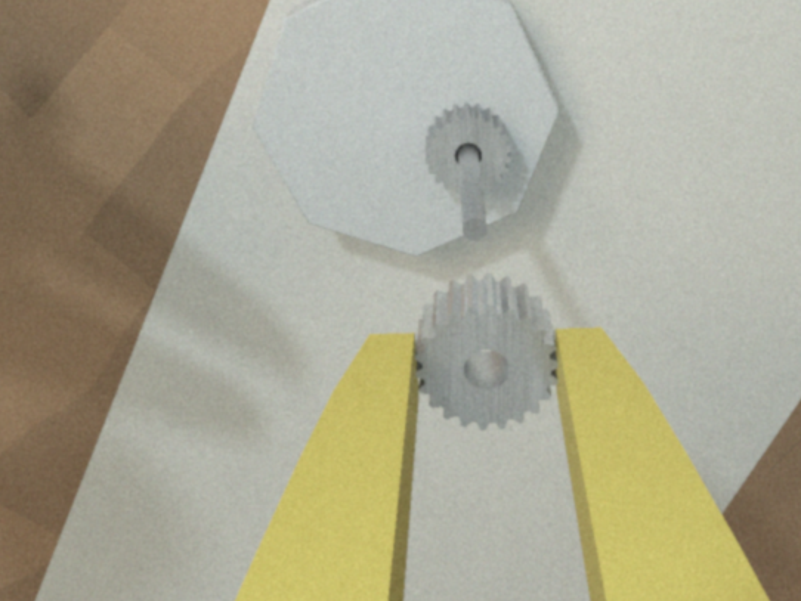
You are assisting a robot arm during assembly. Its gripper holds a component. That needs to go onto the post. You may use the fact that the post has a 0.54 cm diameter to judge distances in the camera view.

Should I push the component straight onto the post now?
Yes. It's lined up and straight, so slide it straight on.
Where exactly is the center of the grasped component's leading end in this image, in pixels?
(485, 333)
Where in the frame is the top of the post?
(474, 229)
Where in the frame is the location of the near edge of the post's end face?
(473, 218)
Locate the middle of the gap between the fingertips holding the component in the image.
(486, 358)
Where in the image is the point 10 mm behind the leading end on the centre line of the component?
(486, 368)
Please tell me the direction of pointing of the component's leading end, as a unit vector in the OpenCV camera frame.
[0.04, -0.30, 0.95]
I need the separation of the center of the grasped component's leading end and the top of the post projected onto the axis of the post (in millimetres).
39.8 mm
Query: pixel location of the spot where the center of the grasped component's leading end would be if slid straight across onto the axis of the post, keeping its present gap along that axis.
(484, 333)
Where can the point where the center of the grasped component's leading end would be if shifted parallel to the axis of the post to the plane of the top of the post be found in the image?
(475, 229)
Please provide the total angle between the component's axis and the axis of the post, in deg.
2°
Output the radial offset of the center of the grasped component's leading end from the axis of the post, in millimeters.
0.2 mm
